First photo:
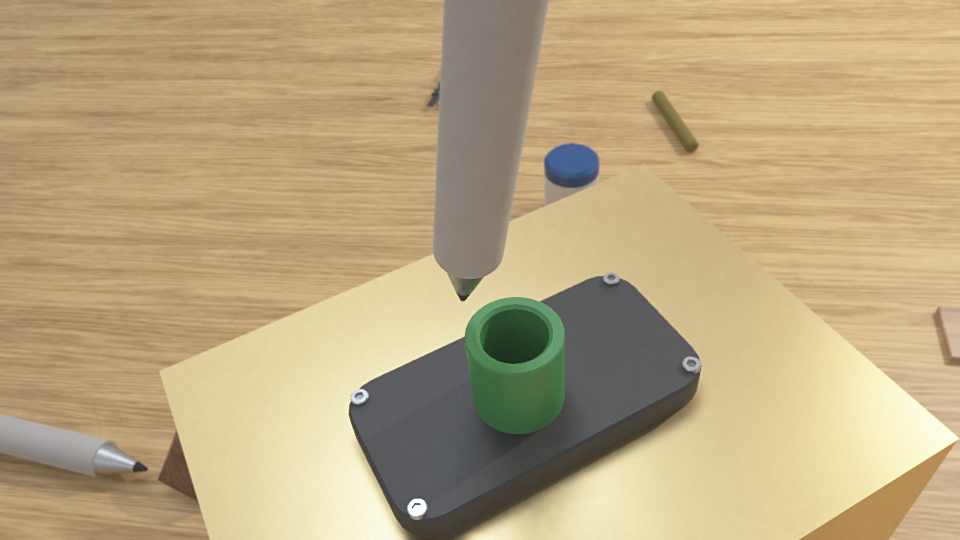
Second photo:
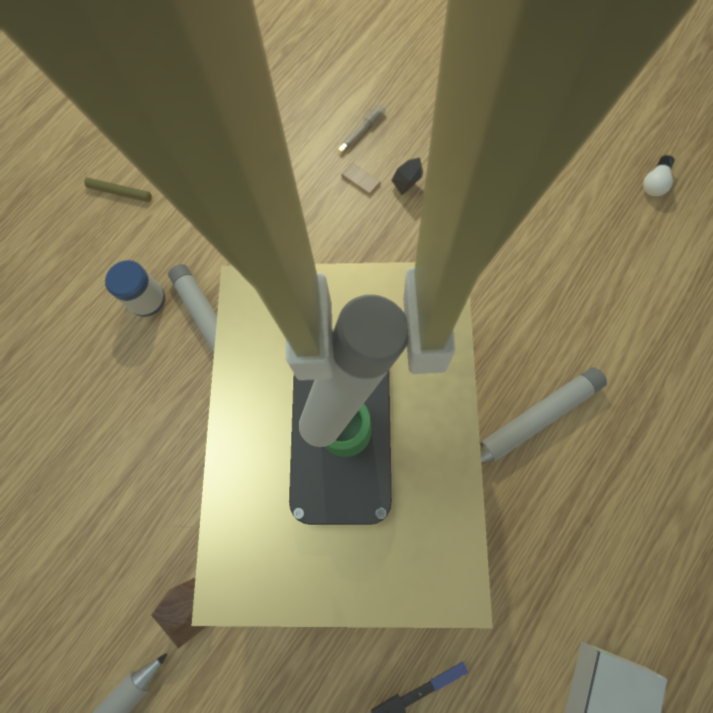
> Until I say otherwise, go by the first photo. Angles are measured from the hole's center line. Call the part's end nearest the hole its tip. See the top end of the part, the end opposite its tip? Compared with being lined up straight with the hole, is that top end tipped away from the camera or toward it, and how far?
Toward the camera, 11 degrees.
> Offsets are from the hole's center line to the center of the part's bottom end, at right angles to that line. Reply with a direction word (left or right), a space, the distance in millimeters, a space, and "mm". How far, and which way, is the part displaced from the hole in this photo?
left 13 mm
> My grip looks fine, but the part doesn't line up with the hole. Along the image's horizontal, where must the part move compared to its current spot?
To the right of it.
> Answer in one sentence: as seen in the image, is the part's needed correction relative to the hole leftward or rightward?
Its needed correction is rightward.
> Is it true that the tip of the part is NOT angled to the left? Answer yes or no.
no
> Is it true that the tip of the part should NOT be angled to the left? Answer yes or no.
yes
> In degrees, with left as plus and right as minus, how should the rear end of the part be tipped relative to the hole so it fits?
+8°
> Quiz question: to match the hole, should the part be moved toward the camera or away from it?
Toward it
